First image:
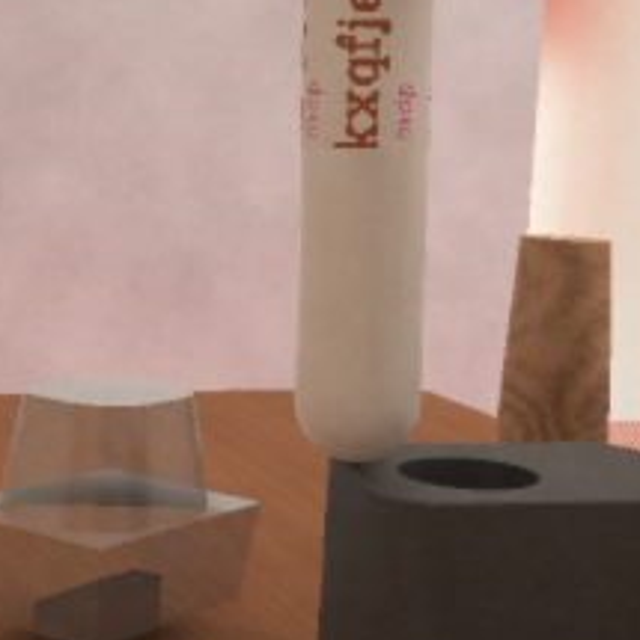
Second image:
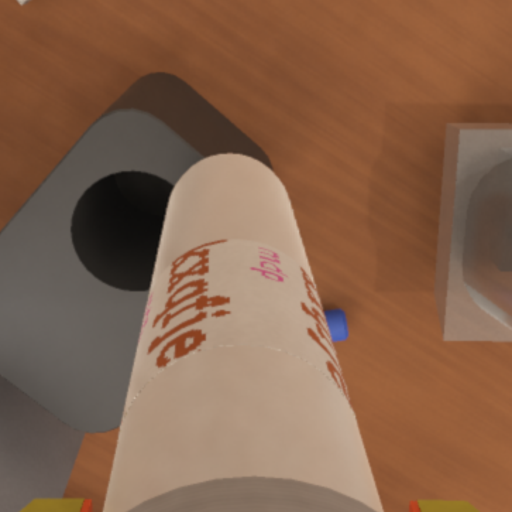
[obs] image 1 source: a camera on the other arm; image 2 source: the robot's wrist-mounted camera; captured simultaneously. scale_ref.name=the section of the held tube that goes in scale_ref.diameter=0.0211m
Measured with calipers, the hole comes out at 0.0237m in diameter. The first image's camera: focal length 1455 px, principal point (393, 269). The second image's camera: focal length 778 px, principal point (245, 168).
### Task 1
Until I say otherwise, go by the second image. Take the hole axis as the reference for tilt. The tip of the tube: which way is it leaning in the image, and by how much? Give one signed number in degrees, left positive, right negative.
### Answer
2°
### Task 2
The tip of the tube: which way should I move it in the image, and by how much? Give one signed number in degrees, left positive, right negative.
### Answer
-2°
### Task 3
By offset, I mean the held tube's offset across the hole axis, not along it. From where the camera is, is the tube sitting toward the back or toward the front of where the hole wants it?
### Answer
front
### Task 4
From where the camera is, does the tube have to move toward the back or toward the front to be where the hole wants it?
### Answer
back
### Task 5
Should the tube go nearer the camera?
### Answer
No
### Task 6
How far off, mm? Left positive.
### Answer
-15 mm
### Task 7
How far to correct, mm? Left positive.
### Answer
15 mm
